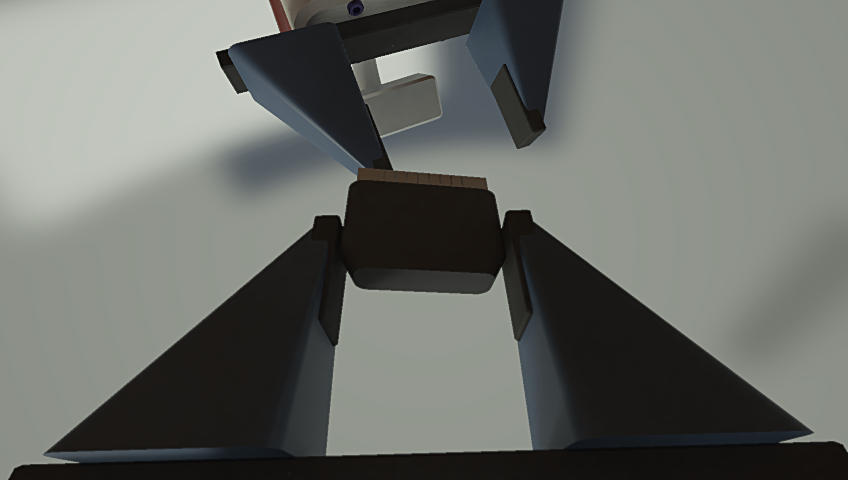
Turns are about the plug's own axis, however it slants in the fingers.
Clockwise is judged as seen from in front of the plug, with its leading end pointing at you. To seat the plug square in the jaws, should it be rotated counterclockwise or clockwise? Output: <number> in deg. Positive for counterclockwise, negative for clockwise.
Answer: -8.1

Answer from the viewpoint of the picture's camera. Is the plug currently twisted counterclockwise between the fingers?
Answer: No

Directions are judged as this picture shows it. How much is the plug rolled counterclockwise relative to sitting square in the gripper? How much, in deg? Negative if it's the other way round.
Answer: -8.1

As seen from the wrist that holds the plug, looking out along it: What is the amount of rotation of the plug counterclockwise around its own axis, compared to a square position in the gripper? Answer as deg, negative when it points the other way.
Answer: -8.1
